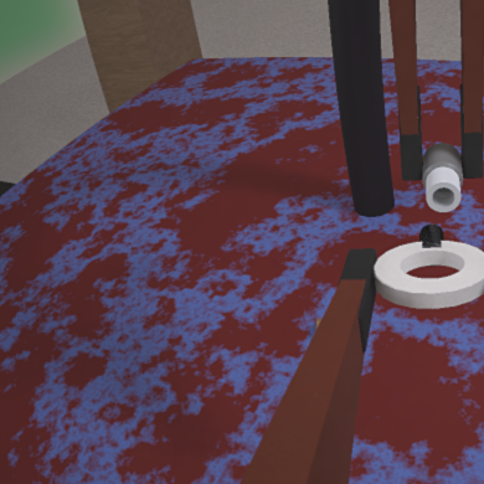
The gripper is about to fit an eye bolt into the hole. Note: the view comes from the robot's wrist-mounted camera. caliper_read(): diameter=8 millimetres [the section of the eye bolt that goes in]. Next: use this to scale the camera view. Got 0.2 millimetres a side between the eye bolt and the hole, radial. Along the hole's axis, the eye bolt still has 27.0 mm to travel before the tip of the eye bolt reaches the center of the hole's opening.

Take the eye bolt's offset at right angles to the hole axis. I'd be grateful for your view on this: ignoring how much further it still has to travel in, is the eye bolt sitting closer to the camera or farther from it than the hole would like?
closer
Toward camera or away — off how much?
2.1 mm toward the camera.
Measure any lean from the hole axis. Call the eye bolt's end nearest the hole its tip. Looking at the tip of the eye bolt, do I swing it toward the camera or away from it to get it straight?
Toward
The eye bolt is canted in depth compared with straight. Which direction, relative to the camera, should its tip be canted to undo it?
Toward the camera
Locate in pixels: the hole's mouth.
[443, 197]
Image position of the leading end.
[431, 234]
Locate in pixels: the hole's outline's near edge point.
[443, 187]
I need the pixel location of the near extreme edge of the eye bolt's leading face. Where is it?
[431, 223]
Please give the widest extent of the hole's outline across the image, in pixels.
23
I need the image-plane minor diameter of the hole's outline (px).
20
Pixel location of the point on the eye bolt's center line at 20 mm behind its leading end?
[432, 261]
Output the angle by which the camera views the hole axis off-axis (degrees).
30
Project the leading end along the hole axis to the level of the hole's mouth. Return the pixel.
[431, 192]
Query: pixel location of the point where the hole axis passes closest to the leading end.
[445, 239]
